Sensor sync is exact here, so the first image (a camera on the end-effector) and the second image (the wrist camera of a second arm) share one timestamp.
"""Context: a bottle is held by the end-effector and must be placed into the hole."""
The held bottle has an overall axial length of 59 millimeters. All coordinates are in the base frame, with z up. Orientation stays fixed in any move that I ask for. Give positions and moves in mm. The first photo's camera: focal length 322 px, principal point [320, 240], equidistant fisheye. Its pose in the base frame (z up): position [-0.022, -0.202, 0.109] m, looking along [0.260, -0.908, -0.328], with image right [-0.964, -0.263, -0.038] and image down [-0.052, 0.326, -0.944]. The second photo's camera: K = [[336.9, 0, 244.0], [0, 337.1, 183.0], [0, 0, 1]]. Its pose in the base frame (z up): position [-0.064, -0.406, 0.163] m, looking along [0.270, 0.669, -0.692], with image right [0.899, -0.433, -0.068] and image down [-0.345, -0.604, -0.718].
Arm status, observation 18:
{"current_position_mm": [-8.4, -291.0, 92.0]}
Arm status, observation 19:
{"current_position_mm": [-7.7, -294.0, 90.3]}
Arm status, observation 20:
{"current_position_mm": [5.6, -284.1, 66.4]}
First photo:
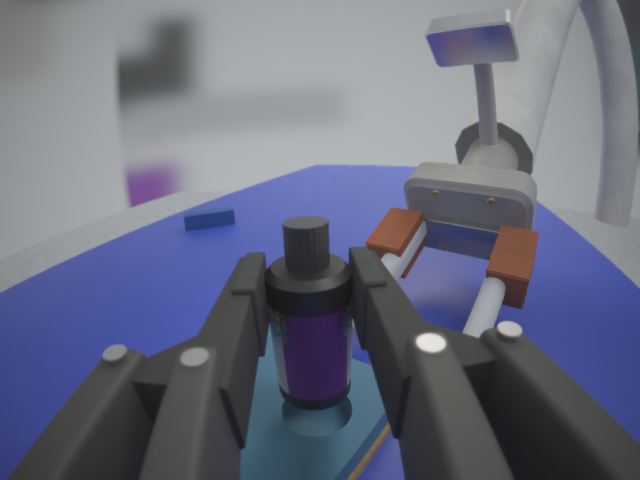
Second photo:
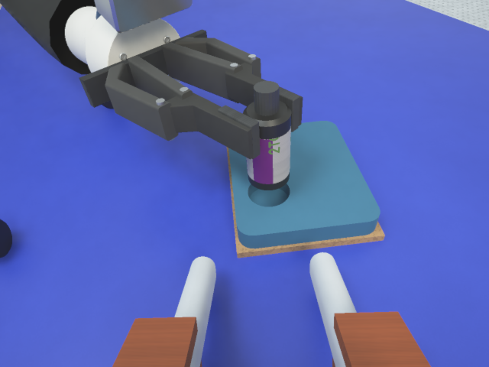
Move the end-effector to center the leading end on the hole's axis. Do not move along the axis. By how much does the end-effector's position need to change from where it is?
[0.0, 0.2, 0.0]
